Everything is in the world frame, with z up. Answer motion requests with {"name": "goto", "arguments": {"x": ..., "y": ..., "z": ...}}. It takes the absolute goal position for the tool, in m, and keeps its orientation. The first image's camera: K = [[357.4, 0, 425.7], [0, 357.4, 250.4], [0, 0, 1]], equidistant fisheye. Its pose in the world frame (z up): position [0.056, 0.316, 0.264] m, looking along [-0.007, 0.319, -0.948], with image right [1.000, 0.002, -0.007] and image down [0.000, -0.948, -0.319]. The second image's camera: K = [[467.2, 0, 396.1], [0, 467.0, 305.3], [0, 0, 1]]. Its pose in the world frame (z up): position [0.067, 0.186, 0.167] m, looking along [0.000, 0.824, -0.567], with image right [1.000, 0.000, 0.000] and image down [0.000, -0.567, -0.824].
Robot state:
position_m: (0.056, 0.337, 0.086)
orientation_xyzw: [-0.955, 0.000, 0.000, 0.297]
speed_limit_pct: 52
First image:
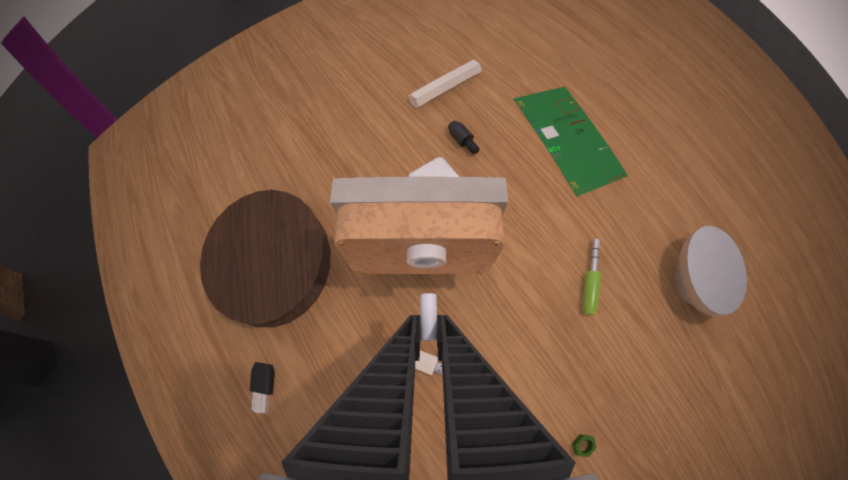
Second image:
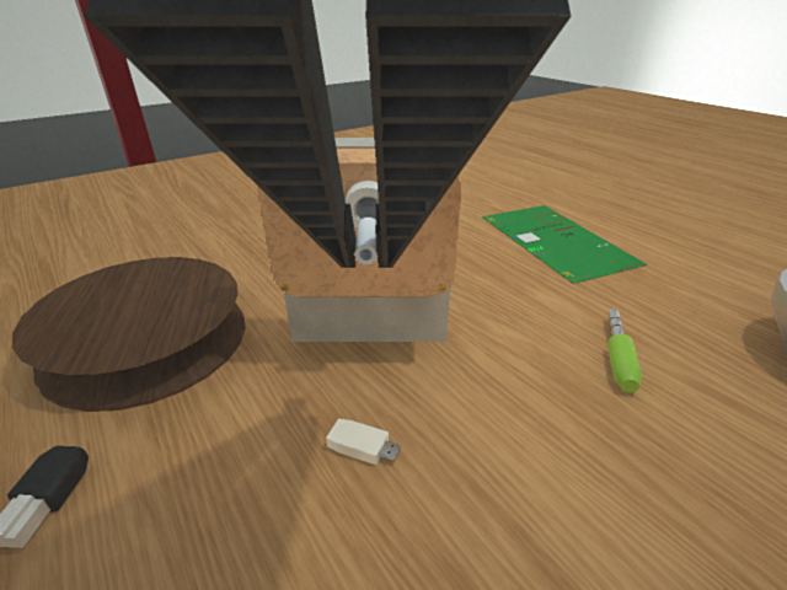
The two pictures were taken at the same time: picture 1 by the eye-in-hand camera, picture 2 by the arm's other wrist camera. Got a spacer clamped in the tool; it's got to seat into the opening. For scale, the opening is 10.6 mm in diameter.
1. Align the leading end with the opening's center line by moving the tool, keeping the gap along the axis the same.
{"name": "goto", "arguments": {"x": 0.055, "y": 0.337, "z": 0.086}}
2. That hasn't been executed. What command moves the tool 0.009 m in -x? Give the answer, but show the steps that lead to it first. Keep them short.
Now at (0.056, 0.337, 0.086)
Move by (-0.009, 0.000, 0.000)
x: 0.056 - 0.009 = 0.047
y: 0.337 + 0.000 = 0.337
z: 0.086 + 0.000 = 0.086
Answer: {"name": "goto", "arguments": {"x": 0.047, "y": 0.337, "z": 0.086}}
